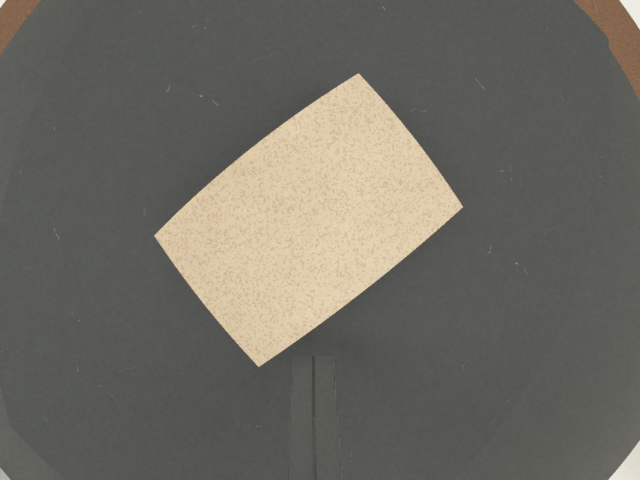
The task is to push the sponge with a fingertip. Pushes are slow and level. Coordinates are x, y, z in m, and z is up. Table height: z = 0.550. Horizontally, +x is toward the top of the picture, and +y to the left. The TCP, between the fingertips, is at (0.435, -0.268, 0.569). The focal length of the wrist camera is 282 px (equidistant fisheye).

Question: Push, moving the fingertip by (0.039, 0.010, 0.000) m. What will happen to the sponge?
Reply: It slides, and turns clockwise by about 20° (seen from above).

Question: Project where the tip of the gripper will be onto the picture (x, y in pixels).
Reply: (285, 268)

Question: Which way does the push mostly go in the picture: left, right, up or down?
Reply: up
